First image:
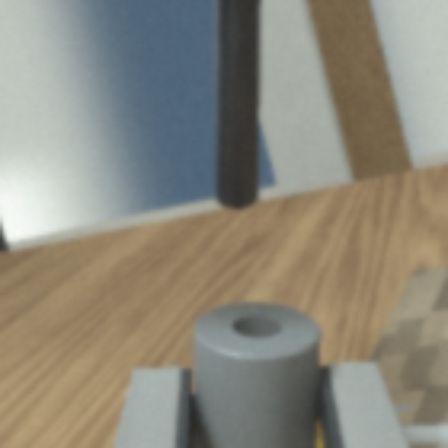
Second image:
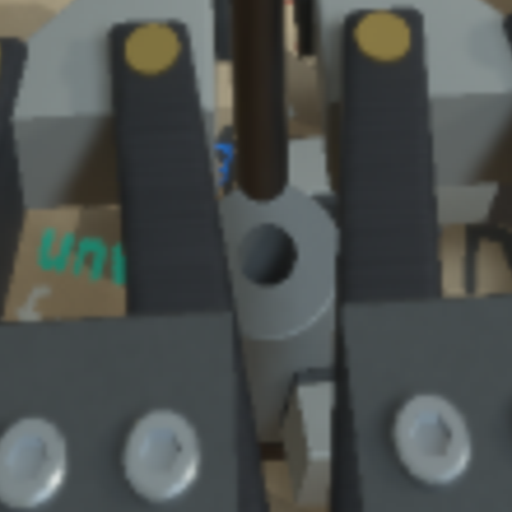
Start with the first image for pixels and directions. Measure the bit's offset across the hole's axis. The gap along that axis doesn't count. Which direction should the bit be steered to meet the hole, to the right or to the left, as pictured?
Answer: It should be steered to the right.
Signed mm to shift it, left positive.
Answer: -3.7 mm
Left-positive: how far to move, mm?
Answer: -3.7 mm
